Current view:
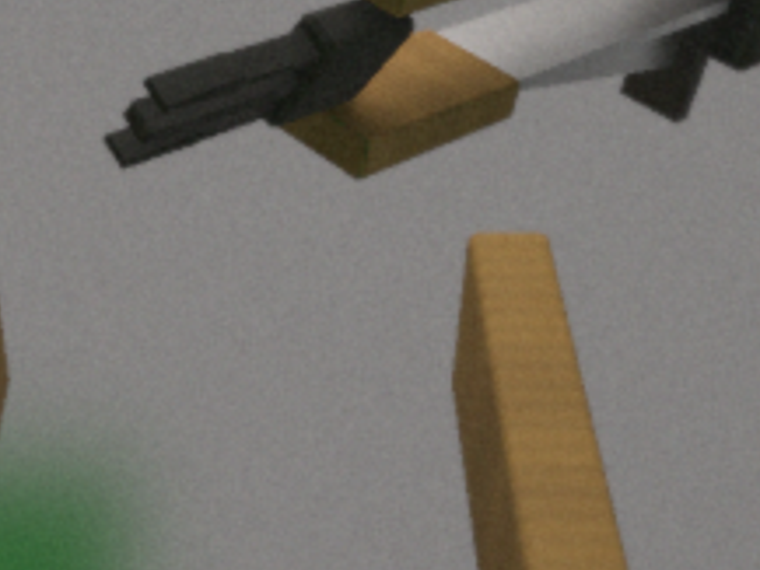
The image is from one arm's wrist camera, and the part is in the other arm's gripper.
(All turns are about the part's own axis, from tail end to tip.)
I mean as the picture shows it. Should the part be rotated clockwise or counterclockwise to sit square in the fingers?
Counterclockwise
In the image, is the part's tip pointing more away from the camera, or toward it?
Toward
